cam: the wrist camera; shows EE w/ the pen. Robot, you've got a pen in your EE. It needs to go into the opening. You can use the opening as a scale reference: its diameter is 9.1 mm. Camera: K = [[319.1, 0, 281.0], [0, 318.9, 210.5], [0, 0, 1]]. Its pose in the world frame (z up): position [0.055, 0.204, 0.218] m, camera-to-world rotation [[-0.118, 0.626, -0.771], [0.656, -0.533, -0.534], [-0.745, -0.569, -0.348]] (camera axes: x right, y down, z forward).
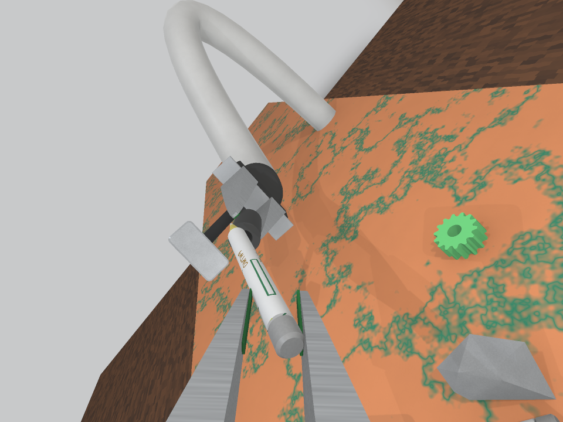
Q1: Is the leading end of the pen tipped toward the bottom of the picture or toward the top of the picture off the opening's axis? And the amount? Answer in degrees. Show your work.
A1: Leading end at [231, 223]
50 mm back along its center line: [254, 271]
If it were straight, that would be at [216, 255]
The difference has a component of 18.7 px toward the bottom of the picture
At about 2.58 px/mm, that's 18.7 / 2.58 = 7.2 mm
Its rear end leans asin(7.2 / 50) = 8° that way, so its leading end points toward the top of the picture
So: 8 degrees up
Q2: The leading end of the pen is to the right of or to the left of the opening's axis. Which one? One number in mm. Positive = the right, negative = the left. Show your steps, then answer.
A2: Leading end at [231, 223], opening at [244, 238]
Gap along the axis ≈ 11.8 mm
Pushed straight in, it lands at [233, 218]
Its miss has a component of 10.6 px to the left
Scale that way ≈ 1.81 px/mm
Offset = 10.6 / 1.81 = 5.9 mm
So: -5.9
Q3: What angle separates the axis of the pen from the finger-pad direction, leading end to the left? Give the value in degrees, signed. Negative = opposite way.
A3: 18
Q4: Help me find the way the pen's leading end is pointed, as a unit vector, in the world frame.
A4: [-0.85, -0.51, 0.11]
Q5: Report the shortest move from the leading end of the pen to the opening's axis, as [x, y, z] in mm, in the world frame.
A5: [4.2, -3.1, -11.3]
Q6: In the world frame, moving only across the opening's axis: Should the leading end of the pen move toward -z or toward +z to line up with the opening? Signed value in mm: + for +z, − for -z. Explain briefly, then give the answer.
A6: Move to the right ≈ 5.9 mm, along [-0.16, 0.64, -0.76]
Move toward the bottom of the picture ≈ 11.0 mm, along [0.47, -0.62, -0.62]
z: 5.9 × -0.76 + 11.0 × -0.62 = -11.3 mm
So: -11.3
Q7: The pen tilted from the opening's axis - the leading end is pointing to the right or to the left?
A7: Left
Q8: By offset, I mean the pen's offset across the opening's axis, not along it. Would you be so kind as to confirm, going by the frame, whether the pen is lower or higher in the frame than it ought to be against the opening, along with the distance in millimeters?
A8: Higher, 11.0 mm
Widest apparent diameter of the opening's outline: 16 px
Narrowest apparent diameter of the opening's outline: 16 px
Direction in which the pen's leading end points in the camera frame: [-0.32, -0.32, 0.89]
